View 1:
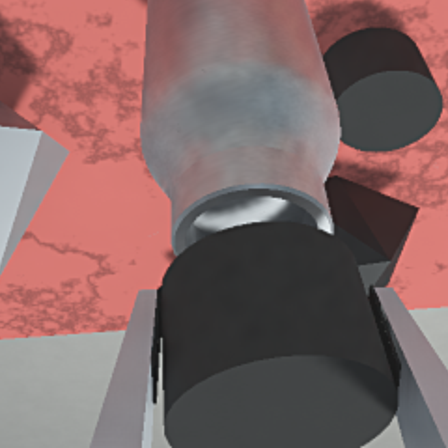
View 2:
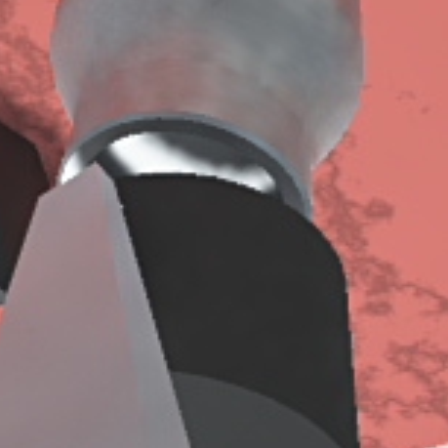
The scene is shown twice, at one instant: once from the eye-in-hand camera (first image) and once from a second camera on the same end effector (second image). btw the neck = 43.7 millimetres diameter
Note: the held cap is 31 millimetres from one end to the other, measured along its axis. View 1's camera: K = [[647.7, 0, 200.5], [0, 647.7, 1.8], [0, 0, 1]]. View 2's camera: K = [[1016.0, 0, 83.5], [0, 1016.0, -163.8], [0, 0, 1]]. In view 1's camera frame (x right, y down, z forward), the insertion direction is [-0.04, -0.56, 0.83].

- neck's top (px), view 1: [252, 240]
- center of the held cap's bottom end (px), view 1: [259, 285]
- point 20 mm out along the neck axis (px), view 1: [260, 312]
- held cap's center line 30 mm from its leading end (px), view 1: [281, 416]
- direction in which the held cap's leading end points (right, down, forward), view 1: [-0.08, -0.54, 0.84]
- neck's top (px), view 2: [181, 210]
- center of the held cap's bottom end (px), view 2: [187, 280]
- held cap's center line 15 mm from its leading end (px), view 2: [180, 370]
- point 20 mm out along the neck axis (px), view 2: [166, 313]
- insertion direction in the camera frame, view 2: [0.20, -0.48, 0.86]
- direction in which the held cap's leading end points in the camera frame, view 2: [0.15, -0.50, 0.85]
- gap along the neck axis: 15.0 mm
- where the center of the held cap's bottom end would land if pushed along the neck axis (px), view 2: [196, 204]
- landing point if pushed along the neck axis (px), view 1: [253, 233]
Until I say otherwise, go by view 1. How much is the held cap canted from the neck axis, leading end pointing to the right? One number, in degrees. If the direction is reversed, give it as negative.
-2.4
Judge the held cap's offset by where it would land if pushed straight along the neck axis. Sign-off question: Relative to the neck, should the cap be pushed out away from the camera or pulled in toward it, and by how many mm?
Out away from the camera, 3.2 mm
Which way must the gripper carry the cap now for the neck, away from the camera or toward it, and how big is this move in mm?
Away from the camera, 3.2 mm.
